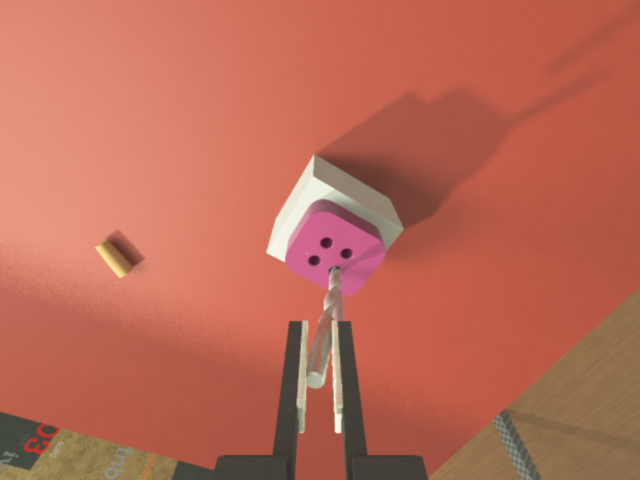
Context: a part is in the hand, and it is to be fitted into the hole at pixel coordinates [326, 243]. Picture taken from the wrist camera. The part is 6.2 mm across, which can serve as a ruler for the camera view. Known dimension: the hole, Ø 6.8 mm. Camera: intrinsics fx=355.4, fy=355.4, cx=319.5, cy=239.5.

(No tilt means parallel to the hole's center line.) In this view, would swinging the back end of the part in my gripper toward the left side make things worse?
Yes
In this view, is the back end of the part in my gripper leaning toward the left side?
Yes
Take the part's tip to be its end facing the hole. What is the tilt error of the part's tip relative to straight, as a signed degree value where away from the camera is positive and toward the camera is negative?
+6°
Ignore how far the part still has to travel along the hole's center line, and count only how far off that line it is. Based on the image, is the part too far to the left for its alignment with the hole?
No
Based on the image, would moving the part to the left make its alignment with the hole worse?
No
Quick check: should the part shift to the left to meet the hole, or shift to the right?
It should shift to the left.
